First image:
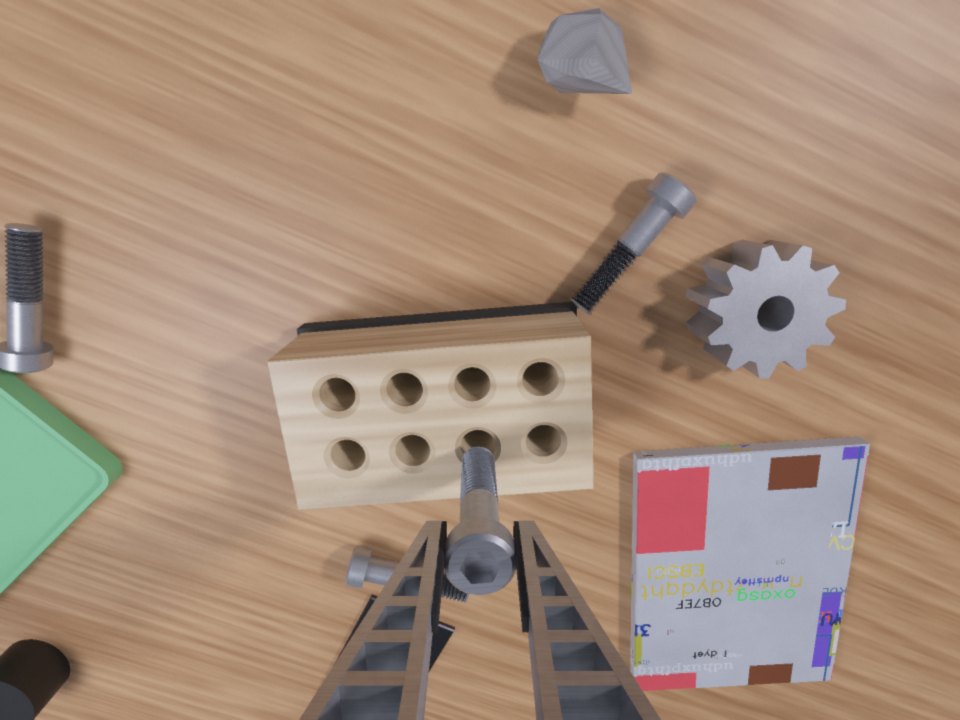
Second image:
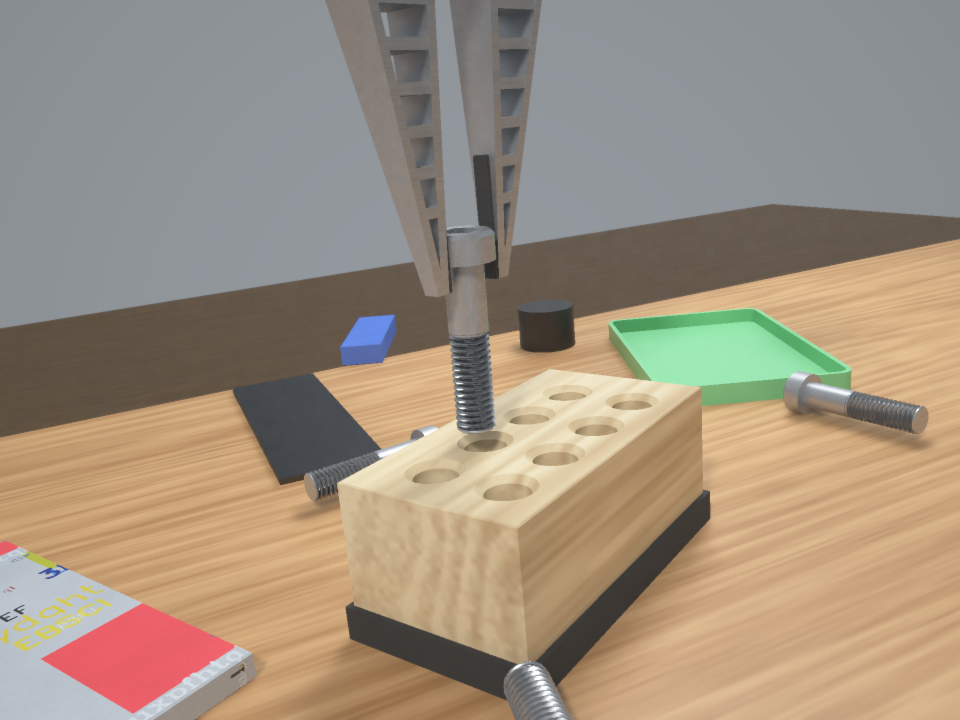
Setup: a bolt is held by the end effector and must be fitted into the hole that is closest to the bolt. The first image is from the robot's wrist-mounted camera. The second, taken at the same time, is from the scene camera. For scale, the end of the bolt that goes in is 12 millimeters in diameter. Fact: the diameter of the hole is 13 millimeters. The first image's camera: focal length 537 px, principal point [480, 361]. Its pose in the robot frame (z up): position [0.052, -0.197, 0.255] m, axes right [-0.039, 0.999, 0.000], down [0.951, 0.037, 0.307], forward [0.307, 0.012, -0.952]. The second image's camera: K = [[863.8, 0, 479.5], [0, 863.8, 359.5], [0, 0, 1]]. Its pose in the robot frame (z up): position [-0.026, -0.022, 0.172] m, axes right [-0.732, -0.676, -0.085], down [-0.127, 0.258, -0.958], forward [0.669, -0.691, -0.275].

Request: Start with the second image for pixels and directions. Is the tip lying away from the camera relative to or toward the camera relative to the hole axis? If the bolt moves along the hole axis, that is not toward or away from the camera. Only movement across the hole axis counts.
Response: away
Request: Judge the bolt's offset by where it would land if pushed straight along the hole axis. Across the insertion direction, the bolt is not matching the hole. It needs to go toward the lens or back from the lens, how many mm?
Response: Toward the lens, 2.0 mm.
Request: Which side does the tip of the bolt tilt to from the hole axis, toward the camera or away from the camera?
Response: away
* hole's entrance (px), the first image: [477, 448]
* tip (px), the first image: [478, 460]
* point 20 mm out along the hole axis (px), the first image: [477, 476]
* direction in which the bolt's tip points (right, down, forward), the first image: [-0.01, -0.28, 0.96]
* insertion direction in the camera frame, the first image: [0.00, -0.31, 0.95]
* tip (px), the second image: [476, 427]
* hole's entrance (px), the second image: [485, 441]
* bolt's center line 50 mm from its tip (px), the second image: [463, 262]
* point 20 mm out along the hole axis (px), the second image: [479, 377]
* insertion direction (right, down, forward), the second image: [0.08, 0.96, 0.27]
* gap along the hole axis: 4.0 mm
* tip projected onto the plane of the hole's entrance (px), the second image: [477, 439]
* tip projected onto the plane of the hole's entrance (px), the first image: [478, 455]
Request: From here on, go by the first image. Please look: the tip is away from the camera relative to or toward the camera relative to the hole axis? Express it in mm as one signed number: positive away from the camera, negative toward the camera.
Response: 3.0
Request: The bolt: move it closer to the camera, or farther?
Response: Closer
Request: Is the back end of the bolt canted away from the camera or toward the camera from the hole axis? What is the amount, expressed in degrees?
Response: toward, 2 degrees
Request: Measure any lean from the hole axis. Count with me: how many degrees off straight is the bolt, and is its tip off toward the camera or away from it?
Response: 2 degrees, away from the camera.
